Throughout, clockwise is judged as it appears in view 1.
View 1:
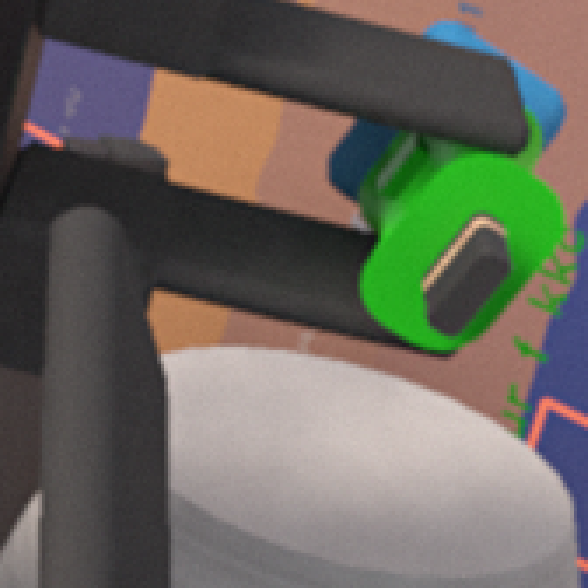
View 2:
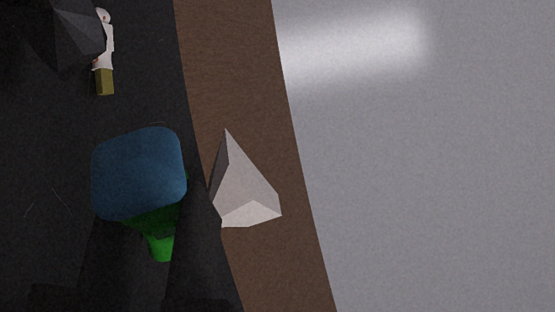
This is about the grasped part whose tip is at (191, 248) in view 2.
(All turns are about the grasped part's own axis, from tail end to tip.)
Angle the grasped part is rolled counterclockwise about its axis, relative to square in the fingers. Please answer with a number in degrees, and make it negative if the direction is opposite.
-20
